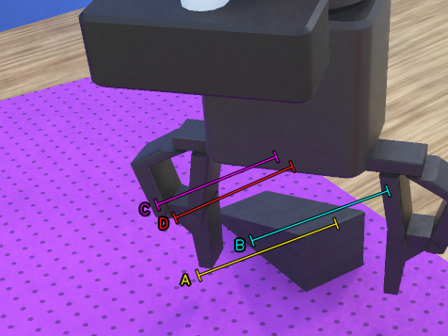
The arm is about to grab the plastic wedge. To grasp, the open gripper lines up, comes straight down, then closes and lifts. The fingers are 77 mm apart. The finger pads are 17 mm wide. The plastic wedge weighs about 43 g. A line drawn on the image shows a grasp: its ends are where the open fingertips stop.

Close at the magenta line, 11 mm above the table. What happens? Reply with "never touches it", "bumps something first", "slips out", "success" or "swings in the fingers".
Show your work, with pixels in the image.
Open fingertips: [157, 204] and [276, 156]
Way in: clear.
Between the pads: nothing. They close 28 mm to the side of it.
Answer: never touches it
